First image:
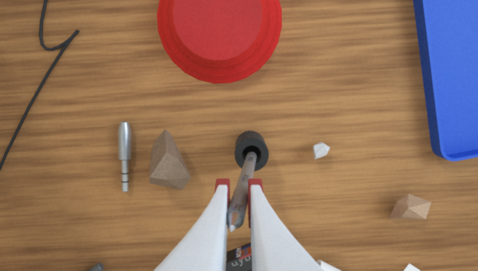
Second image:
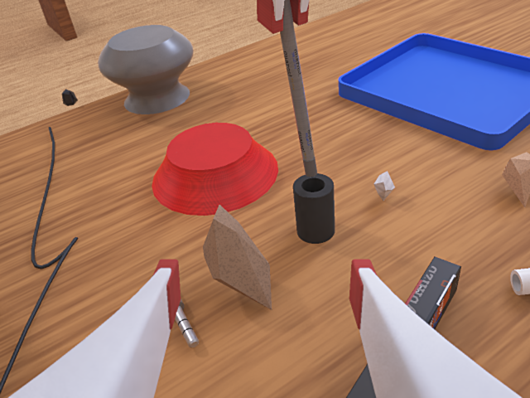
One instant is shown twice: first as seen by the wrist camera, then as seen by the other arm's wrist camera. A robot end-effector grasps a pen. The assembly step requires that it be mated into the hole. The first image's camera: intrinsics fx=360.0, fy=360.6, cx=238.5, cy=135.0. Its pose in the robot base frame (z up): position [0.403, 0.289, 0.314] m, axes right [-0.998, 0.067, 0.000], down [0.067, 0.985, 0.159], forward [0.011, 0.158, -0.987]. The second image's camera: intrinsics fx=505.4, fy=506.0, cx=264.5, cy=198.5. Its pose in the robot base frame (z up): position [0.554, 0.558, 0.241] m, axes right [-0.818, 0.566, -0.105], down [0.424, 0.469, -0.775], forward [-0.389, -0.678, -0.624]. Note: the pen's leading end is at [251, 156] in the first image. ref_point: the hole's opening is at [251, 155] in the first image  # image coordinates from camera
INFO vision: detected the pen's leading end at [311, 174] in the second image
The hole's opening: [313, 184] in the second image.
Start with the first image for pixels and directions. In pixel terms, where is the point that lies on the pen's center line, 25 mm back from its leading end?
[249, 163]
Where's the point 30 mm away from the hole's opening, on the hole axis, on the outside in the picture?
[253, 164]
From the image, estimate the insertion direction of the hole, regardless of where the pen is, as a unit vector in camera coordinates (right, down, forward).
[0.00, -0.16, 0.99]
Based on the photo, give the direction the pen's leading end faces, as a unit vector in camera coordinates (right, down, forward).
[0.09, -0.14, 0.99]
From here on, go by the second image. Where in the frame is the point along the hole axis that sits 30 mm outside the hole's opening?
[310, 146]
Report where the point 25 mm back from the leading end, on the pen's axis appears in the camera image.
[306, 142]
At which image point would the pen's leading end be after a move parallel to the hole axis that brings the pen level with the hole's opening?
[312, 184]
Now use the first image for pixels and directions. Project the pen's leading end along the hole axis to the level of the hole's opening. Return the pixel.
[251, 154]
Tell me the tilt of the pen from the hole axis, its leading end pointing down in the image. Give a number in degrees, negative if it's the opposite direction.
1
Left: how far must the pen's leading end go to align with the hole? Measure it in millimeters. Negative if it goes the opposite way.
0
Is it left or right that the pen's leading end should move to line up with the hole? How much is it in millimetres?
0 mm
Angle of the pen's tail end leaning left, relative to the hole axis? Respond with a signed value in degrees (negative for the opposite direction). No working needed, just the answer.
5
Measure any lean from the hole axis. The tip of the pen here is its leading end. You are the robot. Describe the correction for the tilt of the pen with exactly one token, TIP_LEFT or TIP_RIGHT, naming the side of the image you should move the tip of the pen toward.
TIP_LEFT
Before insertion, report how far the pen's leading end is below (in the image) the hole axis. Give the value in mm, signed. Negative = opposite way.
-1
